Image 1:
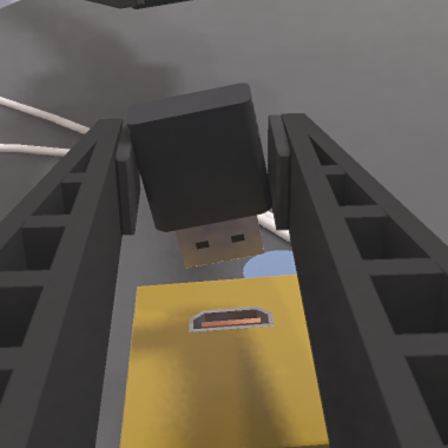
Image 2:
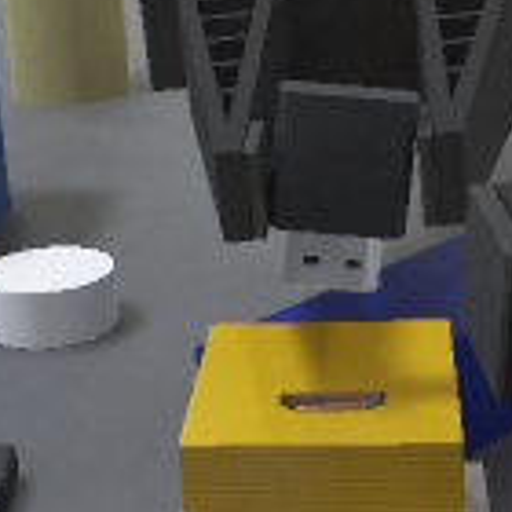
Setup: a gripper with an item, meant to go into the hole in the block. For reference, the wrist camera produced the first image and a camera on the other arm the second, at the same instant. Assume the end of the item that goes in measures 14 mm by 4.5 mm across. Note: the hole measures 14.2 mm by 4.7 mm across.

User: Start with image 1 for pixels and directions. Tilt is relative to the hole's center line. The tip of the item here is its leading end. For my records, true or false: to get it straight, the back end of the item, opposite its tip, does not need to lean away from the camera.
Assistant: False

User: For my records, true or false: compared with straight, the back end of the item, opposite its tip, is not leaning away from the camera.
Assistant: True

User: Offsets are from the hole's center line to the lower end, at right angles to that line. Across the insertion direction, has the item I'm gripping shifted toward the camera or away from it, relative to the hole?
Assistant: It has shifted toward the camera.

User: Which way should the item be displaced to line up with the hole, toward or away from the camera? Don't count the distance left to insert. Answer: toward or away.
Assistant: away

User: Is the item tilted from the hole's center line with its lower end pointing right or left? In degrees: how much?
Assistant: 7 degrees right

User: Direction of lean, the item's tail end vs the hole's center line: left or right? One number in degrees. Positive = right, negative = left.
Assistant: -7
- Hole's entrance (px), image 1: (230, 318)
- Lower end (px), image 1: (224, 254)
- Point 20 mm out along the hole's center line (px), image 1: (223, 227)
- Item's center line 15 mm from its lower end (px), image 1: (207, 181)
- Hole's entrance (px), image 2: (332, 402)
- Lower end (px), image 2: (330, 285)
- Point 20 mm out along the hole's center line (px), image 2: (327, 277)
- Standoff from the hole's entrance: 17.1 mm
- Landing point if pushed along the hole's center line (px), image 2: (334, 389)
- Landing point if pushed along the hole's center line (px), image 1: (230, 333)
